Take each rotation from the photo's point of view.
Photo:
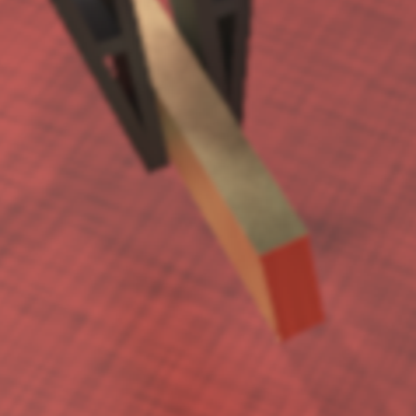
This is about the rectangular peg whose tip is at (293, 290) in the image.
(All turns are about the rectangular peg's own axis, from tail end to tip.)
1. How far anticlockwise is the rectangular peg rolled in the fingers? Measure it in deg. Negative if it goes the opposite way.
3
